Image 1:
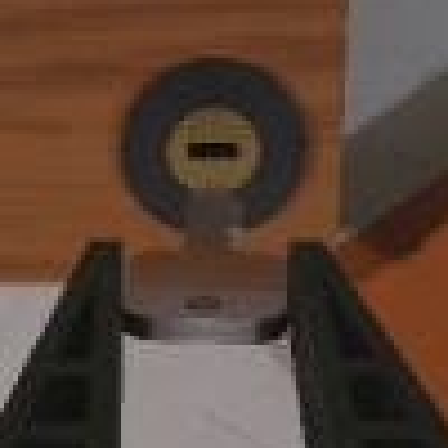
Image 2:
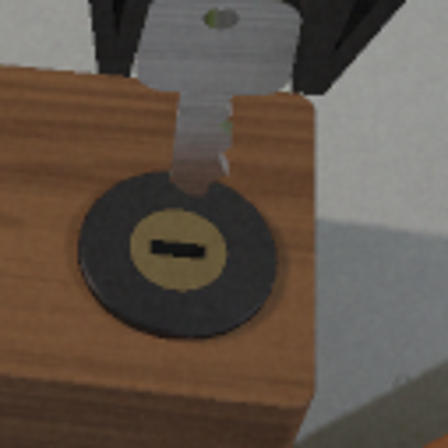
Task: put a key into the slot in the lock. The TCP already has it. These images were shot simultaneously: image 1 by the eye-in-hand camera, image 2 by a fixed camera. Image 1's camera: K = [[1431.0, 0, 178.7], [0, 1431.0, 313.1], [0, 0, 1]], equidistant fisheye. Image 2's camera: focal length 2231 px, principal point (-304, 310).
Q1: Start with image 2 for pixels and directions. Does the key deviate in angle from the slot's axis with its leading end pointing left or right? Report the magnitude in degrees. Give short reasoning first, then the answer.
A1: Leading end at (196, 189)
30 mm back along its center line: (215, 48)
If it were straight, that would be at (237, 47)
The difference has a component of 21.0 px left
At about 8.49 px/mm, that's 21.0 / 8.49 = 2.5 mm
Its tail end leans asin(2.5 / 30) = 5° that way, so its leading end points right
=> Right, 5°

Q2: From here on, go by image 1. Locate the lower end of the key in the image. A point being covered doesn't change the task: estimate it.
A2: (218, 193)

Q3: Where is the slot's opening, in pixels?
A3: (213, 151)

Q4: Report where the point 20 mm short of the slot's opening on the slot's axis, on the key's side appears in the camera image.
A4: (220, 200)

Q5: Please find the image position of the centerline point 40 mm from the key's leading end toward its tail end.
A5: (202, 325)

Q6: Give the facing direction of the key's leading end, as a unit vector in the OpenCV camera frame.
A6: [0.07, -0.44, 0.90]

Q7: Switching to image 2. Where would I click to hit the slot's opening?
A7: (178, 249)

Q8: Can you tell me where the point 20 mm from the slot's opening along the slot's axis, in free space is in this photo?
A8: (202, 166)

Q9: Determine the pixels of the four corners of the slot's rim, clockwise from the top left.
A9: (150, 239), (206, 245), (206, 260), (149, 254)

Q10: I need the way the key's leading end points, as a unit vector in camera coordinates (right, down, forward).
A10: [0.11, 0.52, 0.85]

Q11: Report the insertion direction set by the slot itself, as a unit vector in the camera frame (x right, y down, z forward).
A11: [0.03, 0.52, 0.85]

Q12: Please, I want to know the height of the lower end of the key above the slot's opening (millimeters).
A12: 15.5 mm

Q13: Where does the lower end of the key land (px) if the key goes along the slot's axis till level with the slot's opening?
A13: (177, 253)

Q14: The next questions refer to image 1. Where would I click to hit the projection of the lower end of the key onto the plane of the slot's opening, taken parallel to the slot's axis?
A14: (213, 155)
